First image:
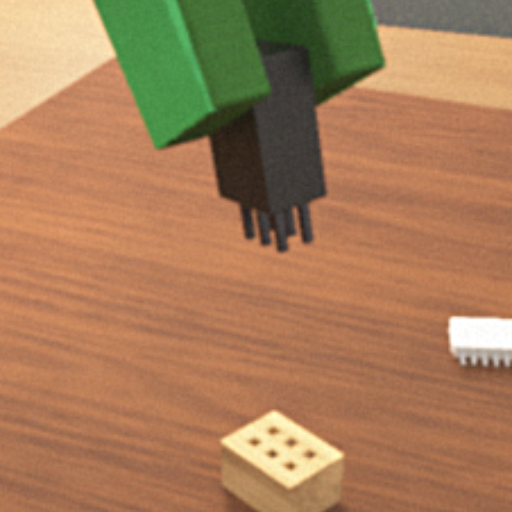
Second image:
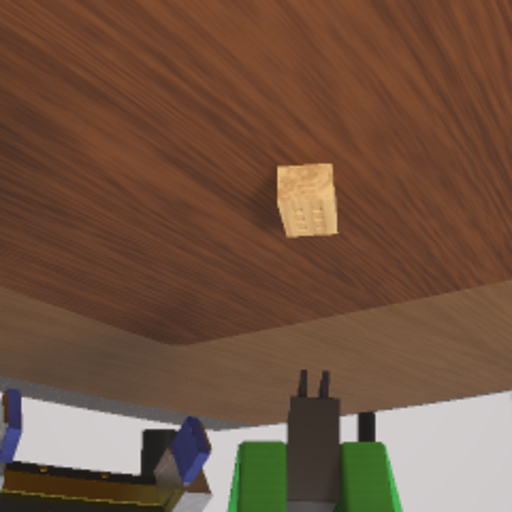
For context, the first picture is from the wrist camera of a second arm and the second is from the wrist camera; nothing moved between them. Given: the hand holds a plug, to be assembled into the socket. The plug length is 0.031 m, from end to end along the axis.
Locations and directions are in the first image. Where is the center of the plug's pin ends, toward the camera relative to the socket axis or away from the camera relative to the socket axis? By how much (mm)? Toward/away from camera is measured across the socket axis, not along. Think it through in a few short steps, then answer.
The first image: tip at [278, 240], socket at [281, 447]
The second image: tip at [312, 380], socket at [309, 219]
Let g be the gap along the axis, d the offset away from the first image's camera, and s the offset to the right in the first image
s ≈ -0.7 mm
In the first image it looks 35.2 mm out along the axis: 0.79 g + 0.61 d = 35.2
In the second image it looks 38.4 mm out along the axis: 0.88 g - 0.37 d + 0.3 s = 38.4
Solving: g = 44.1 mm, d = 0.6 mm
Answer: away, 0.6 mm
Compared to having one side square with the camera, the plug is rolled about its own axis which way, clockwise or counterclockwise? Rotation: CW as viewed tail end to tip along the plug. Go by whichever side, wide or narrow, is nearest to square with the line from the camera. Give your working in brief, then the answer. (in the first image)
Across its tip, its midline runs from [262, 245] to [294, 234]
Square to the camera, that would run from [259, 243] to [298, 237]
So it's rolled about 31° counterclockwise
Answer: counterclockwise
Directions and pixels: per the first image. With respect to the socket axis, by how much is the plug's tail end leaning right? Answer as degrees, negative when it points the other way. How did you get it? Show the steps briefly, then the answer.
Tip at [278, 240]
20 mm back along its center line: [260, 122]
If it were straight, that would be at [279, 126]
The difference has a component of 18.7 px left
At about 6.24 px/mm, that's 18.7 / 6.24 = 3.0 mm
Its tail end leans asin(3.0 / 20) = 9° that way, so its tip points right
Answer: -9
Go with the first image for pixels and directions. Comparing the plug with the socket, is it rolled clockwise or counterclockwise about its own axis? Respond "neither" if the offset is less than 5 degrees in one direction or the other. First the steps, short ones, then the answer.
Across its tip, its midline runs from [262, 245] to [294, 234]
Matched to the socket, that would run from [264, 246] to [292, 233]
So it's rolled about 9° clockwise
Answer: clockwise
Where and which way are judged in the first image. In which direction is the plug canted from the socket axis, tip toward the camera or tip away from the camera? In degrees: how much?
toward, 8 degrees
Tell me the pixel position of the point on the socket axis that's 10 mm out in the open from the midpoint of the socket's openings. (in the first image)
[281, 405]
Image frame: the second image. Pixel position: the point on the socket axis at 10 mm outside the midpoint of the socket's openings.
[310, 253]
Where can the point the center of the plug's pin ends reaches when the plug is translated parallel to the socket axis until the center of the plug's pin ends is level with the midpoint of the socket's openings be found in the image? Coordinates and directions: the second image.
[308, 217]
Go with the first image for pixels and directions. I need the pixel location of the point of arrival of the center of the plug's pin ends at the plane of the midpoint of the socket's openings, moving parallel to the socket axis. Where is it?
[277, 445]
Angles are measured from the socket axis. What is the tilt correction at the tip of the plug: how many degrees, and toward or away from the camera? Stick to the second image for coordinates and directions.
11° toward the camera
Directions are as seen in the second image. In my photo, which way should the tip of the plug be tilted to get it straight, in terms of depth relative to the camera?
Toward the camera
